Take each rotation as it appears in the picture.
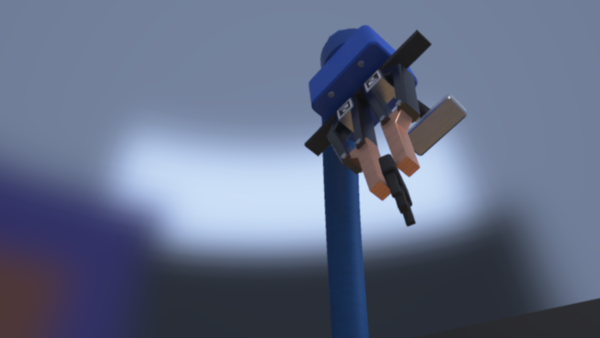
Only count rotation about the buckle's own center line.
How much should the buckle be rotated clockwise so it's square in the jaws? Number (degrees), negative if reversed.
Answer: -22
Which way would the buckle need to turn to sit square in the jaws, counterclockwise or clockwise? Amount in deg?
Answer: 22° counterclockwise
